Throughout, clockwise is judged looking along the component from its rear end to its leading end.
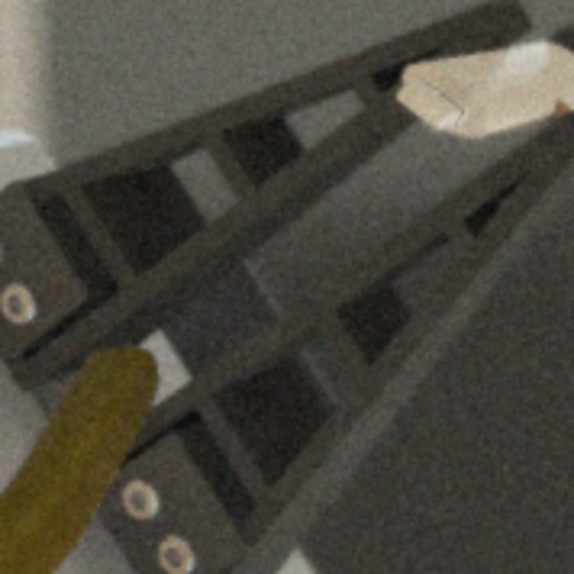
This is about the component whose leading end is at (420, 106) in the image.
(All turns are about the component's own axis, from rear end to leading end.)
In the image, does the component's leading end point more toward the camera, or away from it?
Toward
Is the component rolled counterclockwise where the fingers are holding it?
No
